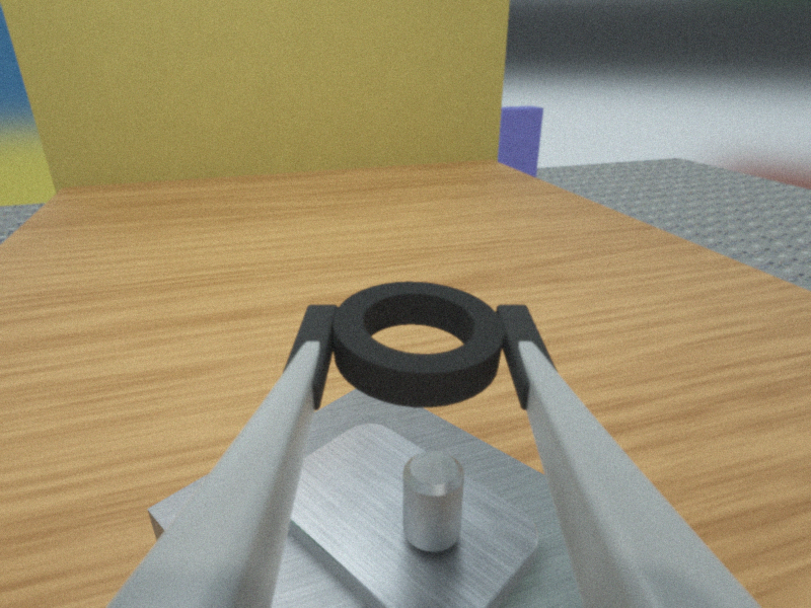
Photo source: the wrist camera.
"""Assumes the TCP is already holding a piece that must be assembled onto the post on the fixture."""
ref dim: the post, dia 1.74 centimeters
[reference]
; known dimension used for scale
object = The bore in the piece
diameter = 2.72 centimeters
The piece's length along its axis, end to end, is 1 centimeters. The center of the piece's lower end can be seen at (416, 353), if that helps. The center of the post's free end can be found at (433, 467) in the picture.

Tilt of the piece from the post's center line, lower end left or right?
Left

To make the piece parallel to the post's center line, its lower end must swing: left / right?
Right

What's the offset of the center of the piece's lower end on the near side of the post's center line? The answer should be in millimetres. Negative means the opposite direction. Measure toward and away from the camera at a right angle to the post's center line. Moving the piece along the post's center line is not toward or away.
0

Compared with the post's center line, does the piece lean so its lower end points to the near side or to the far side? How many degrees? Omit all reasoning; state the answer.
Far side, 4°

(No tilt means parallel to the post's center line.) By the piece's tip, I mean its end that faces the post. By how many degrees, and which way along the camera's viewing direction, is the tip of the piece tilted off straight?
4° away from the camera
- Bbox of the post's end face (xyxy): [410, 450, 457, 484]
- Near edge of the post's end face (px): (433, 484)
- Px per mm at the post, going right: 3.6
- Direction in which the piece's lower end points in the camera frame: [-0.06, 0.86, 0.50]
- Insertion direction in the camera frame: [0.00, 0.90, 0.44]

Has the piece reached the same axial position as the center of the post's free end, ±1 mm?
No
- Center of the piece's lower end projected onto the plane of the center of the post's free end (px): (415, 466)
